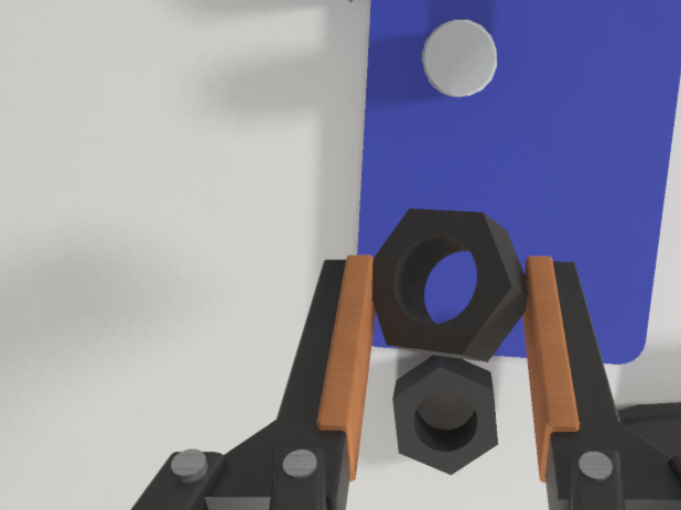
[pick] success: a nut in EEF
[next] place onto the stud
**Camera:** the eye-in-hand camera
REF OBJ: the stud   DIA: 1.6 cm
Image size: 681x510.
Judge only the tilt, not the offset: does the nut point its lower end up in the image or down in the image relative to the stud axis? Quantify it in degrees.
down, 23°
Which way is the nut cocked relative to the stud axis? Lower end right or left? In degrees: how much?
right, 23°
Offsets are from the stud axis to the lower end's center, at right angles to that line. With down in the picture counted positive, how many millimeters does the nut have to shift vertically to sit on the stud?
-45.0 mm
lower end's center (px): [462, 292]
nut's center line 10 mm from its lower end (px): [442, 282]
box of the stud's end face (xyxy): [424, 22, 494, 93]
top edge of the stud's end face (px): [459, 22]
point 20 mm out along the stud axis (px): [460, 54]
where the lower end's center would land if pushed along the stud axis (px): [461, 270]
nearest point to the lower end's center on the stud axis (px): [460, 54]
